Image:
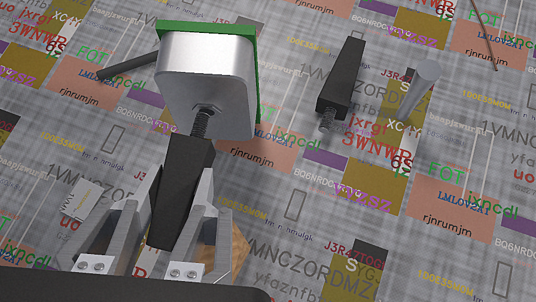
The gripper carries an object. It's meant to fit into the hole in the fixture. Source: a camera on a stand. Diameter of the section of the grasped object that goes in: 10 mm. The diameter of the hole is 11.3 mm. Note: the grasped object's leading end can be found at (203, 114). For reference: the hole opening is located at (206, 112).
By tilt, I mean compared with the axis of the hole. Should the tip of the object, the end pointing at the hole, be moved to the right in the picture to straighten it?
No
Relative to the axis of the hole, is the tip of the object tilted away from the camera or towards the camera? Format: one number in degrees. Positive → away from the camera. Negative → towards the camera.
-4
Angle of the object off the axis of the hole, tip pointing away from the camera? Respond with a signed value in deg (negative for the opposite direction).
-4
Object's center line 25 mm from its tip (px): (193, 148)
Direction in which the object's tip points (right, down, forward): [0.24, -0.92, 0.31]
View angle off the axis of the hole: 65°
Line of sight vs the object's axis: 70°
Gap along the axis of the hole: 3 mm
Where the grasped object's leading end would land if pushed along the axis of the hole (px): (204, 110)
